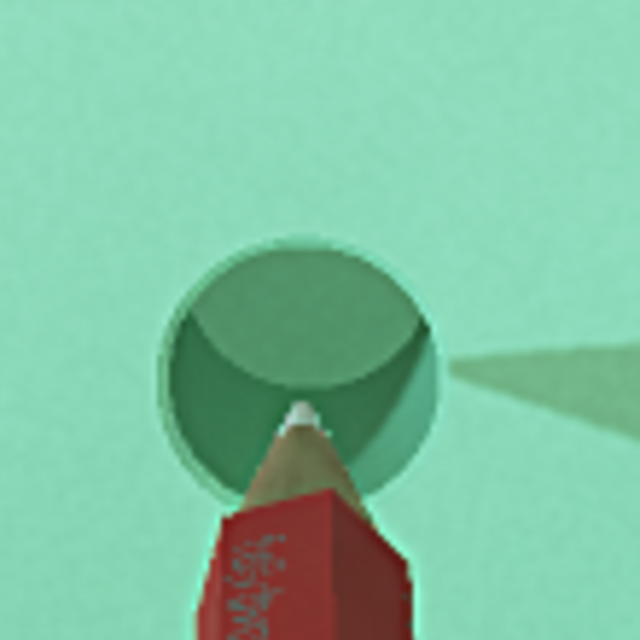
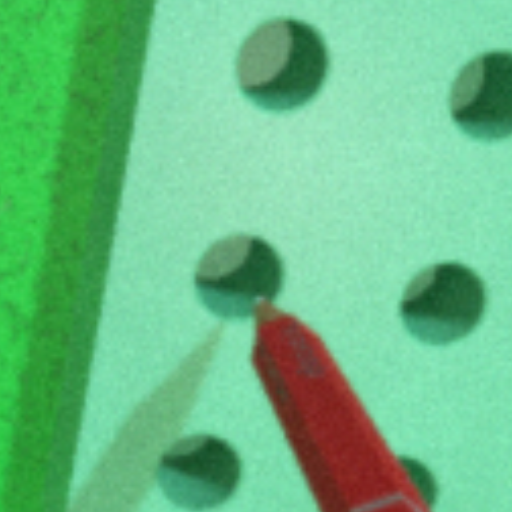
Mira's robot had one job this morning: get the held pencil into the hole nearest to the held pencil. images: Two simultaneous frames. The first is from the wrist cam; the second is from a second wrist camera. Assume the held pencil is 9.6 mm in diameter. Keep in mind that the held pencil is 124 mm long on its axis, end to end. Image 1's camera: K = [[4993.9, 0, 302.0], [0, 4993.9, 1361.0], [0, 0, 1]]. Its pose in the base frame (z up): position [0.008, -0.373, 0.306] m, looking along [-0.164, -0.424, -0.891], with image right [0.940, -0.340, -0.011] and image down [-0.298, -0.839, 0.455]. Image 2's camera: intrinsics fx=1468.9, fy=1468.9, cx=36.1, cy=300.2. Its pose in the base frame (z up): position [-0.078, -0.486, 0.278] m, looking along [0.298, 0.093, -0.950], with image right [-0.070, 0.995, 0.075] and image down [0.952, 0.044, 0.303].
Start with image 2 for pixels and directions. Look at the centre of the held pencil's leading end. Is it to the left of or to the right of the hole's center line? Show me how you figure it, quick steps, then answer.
Leading end at (258, 299), hole at (239, 279)
Gap along the axis ≈ 8.6 mm
Pushed straight in, it lands at (245, 282)
Its miss has a component of 6.8 px to the right
Scale that way ≈ 6.58 px/mm
Offset = 6.8 / 6.58 = 1.0 mm
So: right
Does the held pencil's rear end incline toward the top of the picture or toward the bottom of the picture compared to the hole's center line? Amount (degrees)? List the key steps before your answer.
Leading end at (258, 299)
50 mm back along its center line: (328, 427)
If it were straight, that would be at (356, 434)
The difference has a component of 6.9 px toward the top of the picture
At about 8.28 px/mm, that's 6.9 / 8.28 = 0.8 mm
Its rear end leans asin(0.8 / 50) = 1° that way, so its leading end points toward the bottom of the picture
So: 1° up
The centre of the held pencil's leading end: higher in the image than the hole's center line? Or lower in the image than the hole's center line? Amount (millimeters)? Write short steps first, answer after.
Leading end at (258, 299), hole at (239, 279)
Gap along the axis ≈ 8.6 mm
Pushed straight in, it lands at (245, 282)
Its miss has a component of 3.0 px toward the bottom of the picture
Scale that way ≈ 6.39 px/mm
Offset = 3.0 / 6.39 = 0.5 mm
So: 0.5 mm lower
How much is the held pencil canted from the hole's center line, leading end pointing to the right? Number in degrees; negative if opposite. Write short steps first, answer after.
Leading end at (258, 299)
50 mm back along its center line: (328, 427)
If it were straight, that would be at (356, 434)
The difference has a component of 28.3 px to the left
At about 8.77 px/mm, that's 28.3 / 8.77 = 3.2 mm
Its rear end leans asin(3.2 / 50) = 4° that way, so its leading end points to the right
So: 4
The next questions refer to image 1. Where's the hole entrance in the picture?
(304, 384)
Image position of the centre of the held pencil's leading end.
(302, 412)
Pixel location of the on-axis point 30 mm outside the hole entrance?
(296, 580)
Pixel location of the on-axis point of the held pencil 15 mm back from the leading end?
(302, 530)
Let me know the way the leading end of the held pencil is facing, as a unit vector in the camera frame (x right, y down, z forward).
[0.00, -0.51, 0.86]
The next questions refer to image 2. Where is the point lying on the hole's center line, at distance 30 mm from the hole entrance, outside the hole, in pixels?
(286, 345)
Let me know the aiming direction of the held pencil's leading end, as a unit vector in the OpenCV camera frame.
[-0.01, -0.29, 0.96]
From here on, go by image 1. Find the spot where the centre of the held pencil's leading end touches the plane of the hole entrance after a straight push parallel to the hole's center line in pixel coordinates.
(304, 360)
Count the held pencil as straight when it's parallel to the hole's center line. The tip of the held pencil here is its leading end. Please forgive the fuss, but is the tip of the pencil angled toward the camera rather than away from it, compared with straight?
Yes
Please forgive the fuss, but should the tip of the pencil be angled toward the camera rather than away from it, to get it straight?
No
